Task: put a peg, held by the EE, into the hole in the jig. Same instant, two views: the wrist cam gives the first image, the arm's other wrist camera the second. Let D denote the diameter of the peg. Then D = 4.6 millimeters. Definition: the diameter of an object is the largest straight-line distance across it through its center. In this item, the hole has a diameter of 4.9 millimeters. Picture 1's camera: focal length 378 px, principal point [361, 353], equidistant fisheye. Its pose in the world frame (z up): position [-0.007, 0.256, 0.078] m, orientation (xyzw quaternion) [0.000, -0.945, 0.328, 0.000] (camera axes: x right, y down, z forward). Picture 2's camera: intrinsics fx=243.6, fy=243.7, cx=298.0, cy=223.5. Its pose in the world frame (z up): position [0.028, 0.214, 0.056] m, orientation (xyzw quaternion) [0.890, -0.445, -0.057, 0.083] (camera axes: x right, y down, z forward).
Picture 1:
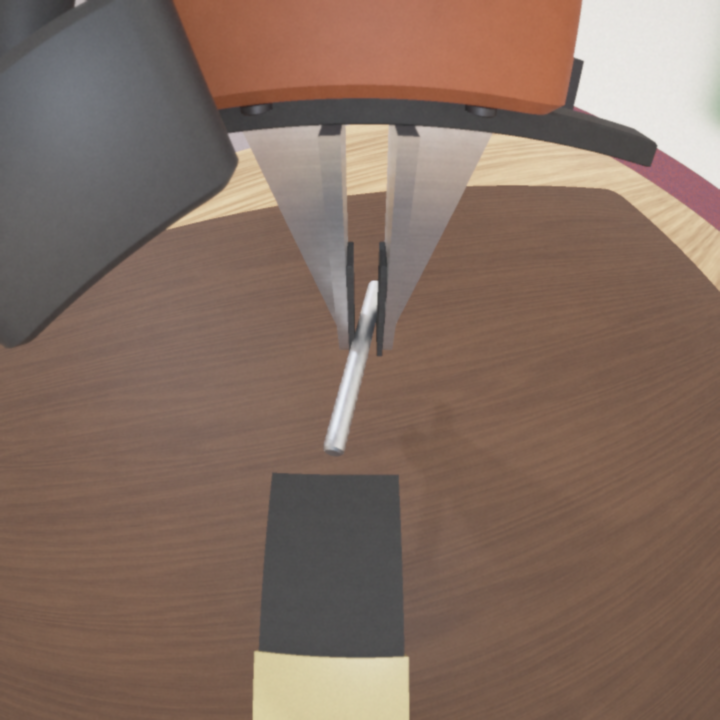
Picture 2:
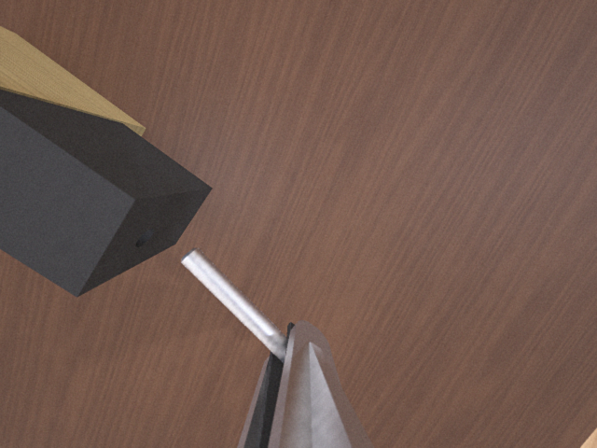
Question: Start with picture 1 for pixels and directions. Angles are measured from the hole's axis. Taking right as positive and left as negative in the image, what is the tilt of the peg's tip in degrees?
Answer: -11.4°
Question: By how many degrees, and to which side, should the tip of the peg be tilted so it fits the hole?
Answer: 11.4° to the right
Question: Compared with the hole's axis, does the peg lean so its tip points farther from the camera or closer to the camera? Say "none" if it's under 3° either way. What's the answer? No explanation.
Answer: none
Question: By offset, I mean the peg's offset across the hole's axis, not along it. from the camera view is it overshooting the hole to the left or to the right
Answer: to the left
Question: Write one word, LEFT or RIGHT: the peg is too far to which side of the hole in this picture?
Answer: LEFT
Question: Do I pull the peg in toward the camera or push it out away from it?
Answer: Pull it in toward the camera, 1 mm.
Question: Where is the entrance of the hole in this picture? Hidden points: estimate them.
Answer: [343, 493]
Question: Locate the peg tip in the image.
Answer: [332, 453]
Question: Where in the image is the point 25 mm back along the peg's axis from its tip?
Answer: [357, 358]
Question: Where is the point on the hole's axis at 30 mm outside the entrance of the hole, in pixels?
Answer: [346, 369]
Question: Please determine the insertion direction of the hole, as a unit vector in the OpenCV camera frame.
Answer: [0.00, 0.79, -0.62]
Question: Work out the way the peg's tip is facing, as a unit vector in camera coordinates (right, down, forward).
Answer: [-0.20, 0.77, -0.60]
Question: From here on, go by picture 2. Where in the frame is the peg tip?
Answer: [187, 253]
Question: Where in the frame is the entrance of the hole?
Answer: [145, 238]
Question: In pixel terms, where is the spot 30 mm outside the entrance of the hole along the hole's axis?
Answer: [259, 315]
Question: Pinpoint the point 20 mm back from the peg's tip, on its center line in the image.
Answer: [250, 315]
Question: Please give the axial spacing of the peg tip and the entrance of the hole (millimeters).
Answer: 9
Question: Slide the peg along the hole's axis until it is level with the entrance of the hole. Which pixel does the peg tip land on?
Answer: [152, 228]
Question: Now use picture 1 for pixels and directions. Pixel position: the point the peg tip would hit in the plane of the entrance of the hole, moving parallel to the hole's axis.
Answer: [331, 494]
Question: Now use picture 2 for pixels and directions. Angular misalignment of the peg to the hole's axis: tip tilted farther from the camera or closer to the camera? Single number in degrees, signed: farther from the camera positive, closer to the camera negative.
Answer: -5.6
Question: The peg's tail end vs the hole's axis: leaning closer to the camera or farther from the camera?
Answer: farther
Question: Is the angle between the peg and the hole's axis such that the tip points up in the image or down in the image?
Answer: up
